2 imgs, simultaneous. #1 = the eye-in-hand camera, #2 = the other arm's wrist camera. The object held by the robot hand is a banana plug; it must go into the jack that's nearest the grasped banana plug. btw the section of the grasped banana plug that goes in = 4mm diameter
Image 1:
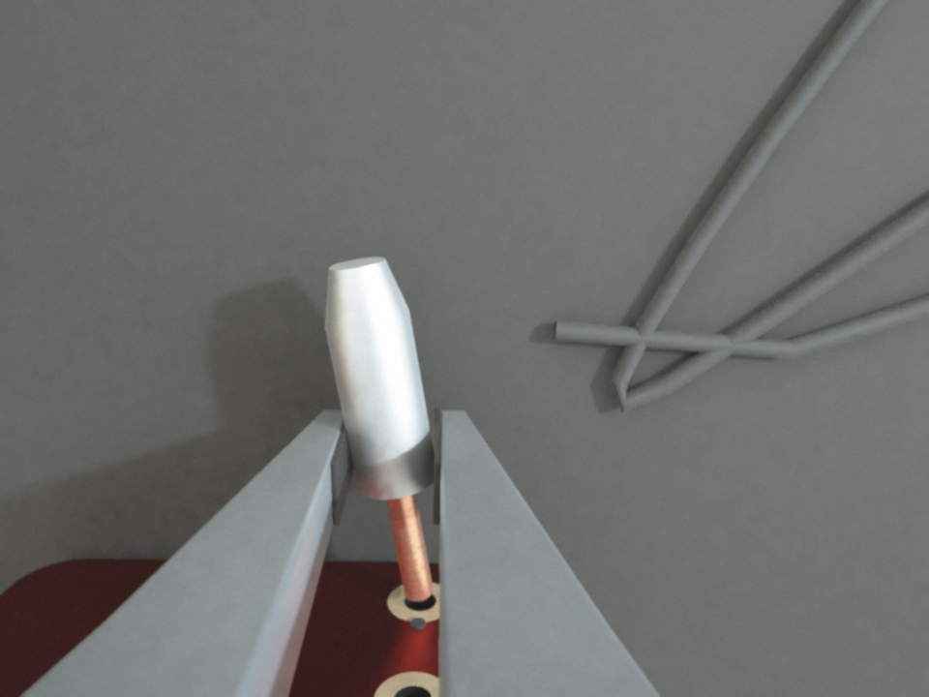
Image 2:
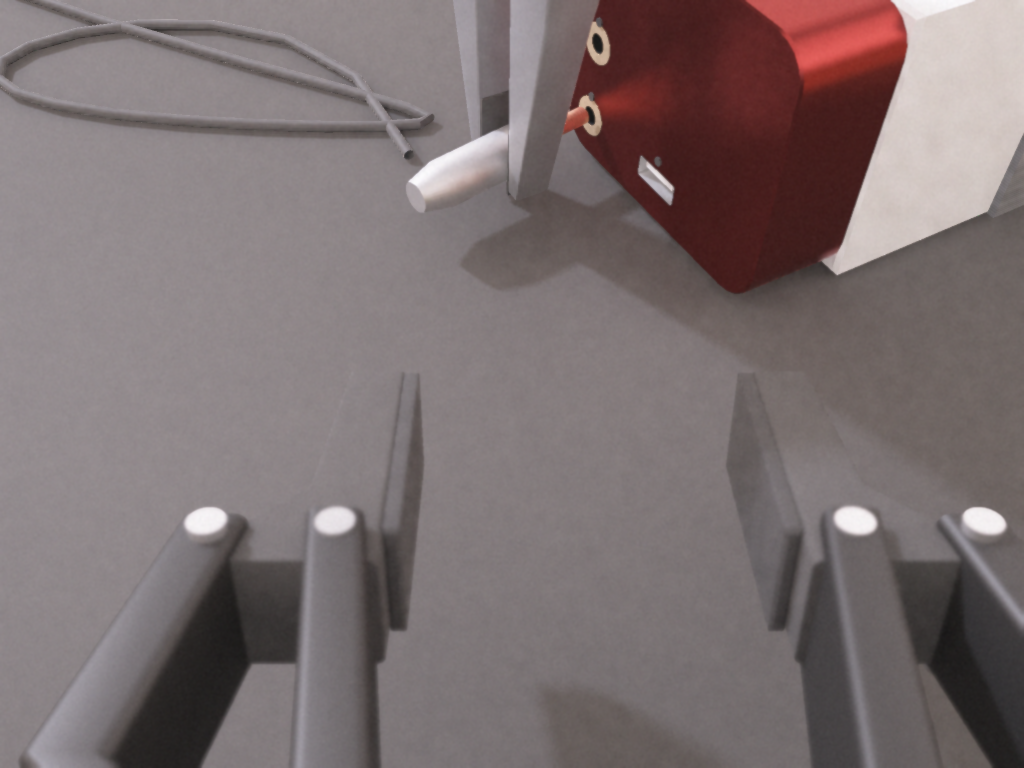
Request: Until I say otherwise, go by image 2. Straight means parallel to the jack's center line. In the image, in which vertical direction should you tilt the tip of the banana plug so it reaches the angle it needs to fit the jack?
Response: Down
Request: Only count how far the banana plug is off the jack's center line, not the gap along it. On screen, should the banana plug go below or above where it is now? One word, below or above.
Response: below
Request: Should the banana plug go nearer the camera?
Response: No
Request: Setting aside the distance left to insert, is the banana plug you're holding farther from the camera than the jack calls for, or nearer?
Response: Nearer
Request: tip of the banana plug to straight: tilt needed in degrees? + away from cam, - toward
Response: -7°
